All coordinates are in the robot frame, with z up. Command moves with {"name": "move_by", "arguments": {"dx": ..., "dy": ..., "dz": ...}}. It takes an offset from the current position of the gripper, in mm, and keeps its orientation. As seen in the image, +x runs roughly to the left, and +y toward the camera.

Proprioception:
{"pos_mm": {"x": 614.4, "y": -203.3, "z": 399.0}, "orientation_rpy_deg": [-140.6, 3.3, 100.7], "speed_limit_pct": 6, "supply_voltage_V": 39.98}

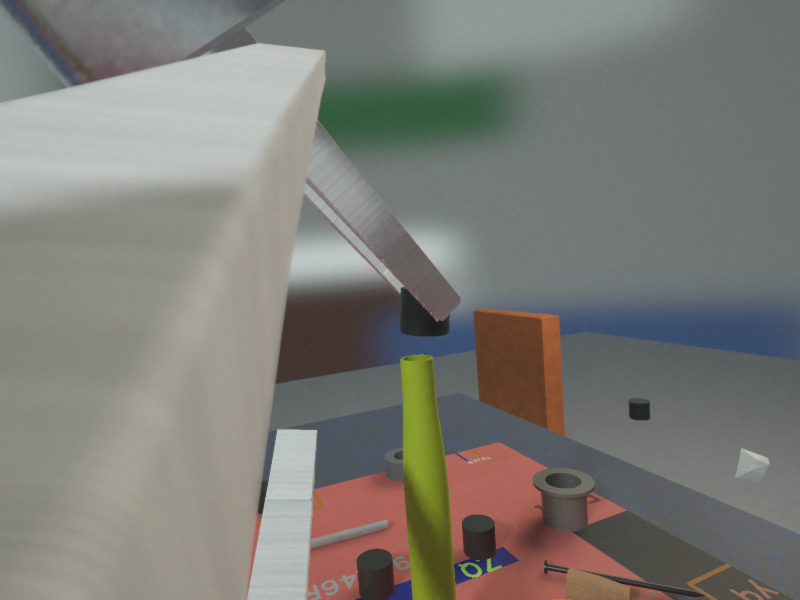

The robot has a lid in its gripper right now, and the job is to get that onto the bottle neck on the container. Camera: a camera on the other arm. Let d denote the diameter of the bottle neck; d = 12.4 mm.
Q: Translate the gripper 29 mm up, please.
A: {"name": "move_by", "arguments": {"dx": 0.0, "dy": 0.0, "dz": 29.0}}
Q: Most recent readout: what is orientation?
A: [-140.6, 3.3, 100.7]
